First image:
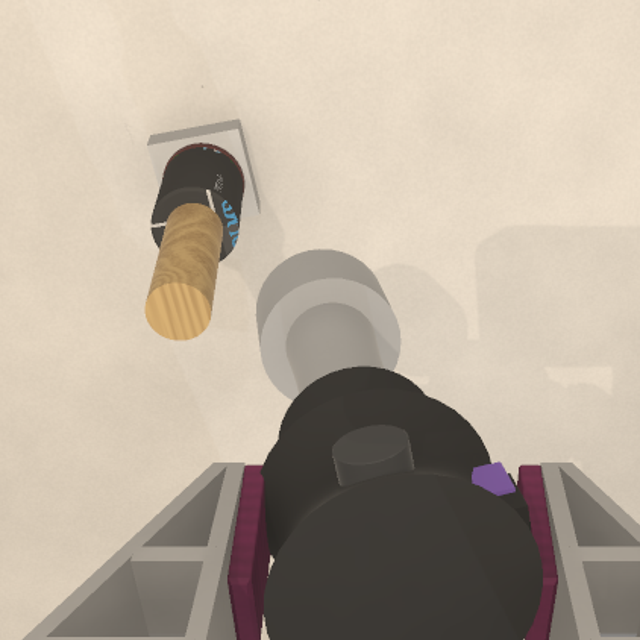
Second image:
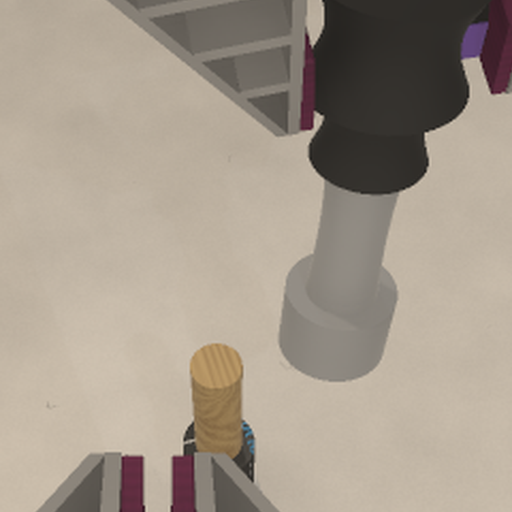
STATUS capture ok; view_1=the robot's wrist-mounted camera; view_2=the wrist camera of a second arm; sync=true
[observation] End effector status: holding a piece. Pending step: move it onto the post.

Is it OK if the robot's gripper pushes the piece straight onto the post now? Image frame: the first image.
Not yet. Tilt the piece's rear end 3.6° left and 8.6° to the far side, pivoting on its leading end. Move the piece 24.2 mm left and 3.9 mm to the far side. Then slide it straight on.
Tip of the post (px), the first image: (178, 312)
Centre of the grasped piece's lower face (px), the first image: (321, 311)
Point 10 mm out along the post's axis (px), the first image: (172, 340)
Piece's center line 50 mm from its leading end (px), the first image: (360, 443)
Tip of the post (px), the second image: (216, 365)
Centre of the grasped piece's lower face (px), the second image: (330, 341)
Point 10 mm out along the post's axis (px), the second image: (215, 340)
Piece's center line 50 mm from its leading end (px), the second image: (368, 151)
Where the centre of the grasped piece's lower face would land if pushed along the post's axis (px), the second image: (329, 348)
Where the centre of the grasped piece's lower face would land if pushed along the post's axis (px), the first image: (320, 304)
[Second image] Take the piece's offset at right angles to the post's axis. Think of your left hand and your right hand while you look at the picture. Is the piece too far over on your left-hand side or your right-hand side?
It's too far over on the right-hand side.
